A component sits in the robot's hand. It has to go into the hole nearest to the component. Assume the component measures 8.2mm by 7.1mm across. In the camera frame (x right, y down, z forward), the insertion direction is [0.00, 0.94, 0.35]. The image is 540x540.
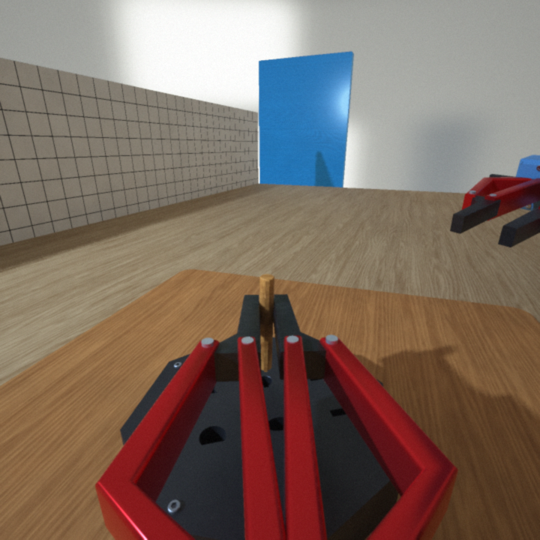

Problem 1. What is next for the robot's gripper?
Turn the component 11° counterclockwise, as seen from its top. Move the component 0.0011 m toward the camera. Then push it straight in.
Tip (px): (265, 366)
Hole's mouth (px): (264, 380)
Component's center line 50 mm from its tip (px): (267, 281)
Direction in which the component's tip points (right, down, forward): [-0.02, 0.93, 0.37]
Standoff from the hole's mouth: 0.0083 m
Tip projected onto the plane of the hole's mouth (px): (265, 379)
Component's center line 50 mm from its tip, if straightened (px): (265, 281)
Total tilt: 1°
